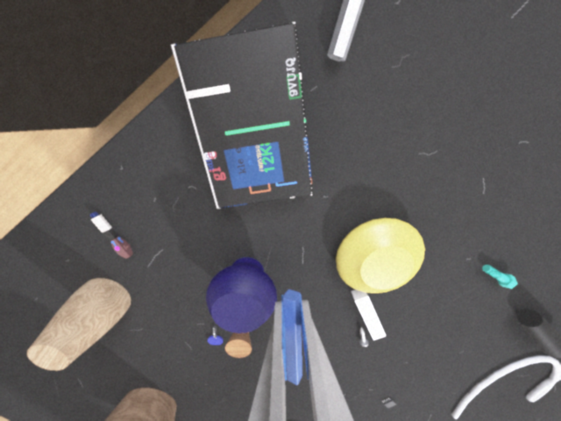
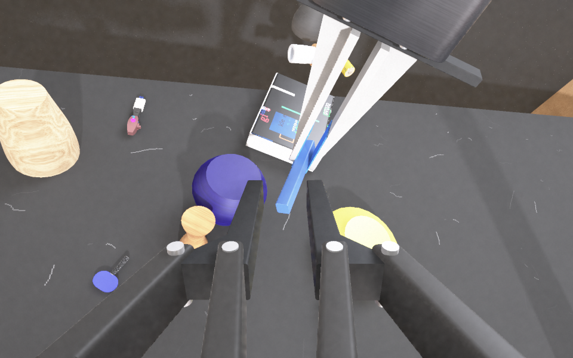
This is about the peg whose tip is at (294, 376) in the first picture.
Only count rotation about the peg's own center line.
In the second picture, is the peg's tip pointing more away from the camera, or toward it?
Toward
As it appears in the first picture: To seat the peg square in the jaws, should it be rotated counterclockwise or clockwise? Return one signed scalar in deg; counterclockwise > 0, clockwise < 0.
29.1
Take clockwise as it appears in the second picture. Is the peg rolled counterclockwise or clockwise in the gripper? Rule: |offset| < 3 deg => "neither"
Counterclockwise
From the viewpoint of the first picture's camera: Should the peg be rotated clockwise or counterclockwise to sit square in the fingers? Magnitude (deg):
Counterclockwise, 29.1 deg
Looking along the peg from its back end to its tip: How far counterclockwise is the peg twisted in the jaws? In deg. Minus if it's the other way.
-29.1
